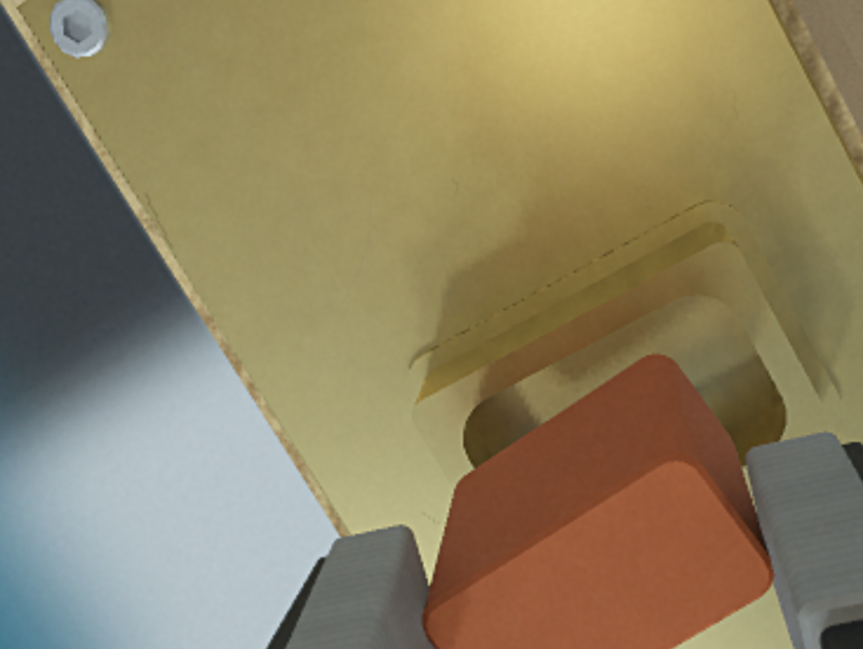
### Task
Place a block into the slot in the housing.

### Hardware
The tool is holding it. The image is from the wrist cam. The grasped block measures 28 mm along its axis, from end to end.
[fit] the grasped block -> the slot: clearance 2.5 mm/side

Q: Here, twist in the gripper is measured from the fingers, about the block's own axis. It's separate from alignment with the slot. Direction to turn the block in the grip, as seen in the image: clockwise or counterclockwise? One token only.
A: clockwise

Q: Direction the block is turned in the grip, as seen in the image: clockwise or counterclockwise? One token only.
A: counterclockwise

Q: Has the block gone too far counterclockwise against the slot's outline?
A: Yes

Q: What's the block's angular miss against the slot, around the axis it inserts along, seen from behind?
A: 7 degrees counterclockwise

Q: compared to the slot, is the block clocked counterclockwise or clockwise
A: counterclockwise

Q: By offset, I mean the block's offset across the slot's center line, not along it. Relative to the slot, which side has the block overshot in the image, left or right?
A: Left

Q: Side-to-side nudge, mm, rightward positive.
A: 3.1 mm

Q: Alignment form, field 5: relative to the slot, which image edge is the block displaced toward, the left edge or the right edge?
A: Left edge

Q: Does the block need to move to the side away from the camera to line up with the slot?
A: No

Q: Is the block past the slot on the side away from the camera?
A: Yes
